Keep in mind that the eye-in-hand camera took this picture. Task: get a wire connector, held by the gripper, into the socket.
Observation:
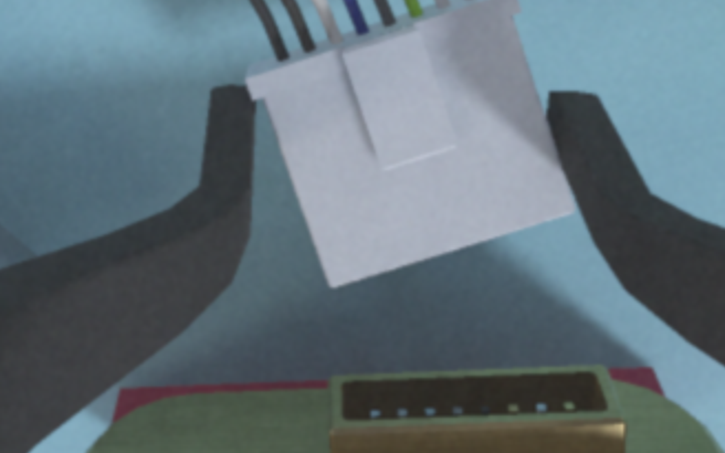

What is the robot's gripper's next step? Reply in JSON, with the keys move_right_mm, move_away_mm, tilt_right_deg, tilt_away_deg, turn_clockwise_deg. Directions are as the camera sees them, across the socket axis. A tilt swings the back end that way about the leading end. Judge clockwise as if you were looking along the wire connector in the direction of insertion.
{"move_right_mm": 1.5, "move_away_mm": -4.5, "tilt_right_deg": 16, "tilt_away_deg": -8, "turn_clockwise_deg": 1}
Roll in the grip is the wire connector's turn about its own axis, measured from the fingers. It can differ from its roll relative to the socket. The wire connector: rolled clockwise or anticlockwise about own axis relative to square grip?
Clockwise
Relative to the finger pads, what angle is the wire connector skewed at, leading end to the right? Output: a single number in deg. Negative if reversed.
20.1
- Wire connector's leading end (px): (449, 240)
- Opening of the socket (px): (471, 395)
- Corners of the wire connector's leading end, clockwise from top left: (329, 267), (566, 193), (578, 212), (329, 289)
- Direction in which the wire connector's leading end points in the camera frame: [0.33, 0.94, 0.11]
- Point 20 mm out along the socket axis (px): (465, 198)
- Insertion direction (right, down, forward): [0.08, 0.95, 0.29]
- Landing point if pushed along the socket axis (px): (453, 363)
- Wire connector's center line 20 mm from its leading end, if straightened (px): (442, 36)
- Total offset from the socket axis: 4.7 mm
